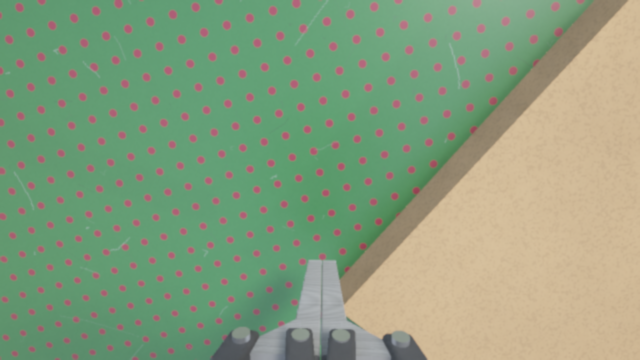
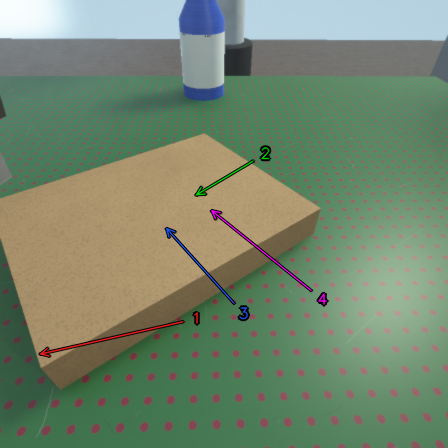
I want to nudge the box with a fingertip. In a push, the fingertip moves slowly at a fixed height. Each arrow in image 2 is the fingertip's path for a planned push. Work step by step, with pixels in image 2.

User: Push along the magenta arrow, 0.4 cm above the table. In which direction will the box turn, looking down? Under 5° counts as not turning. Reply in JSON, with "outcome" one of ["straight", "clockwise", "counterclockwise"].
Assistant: Center of mass: [156, 218]
Path: [311, 290] to [211, 210]
Looking along the push, its line passes 3.9 cm right of the center of mass.
Pushing on the right turns it counterclockwise.
Answer: {"outcome": "counterclockwise"}
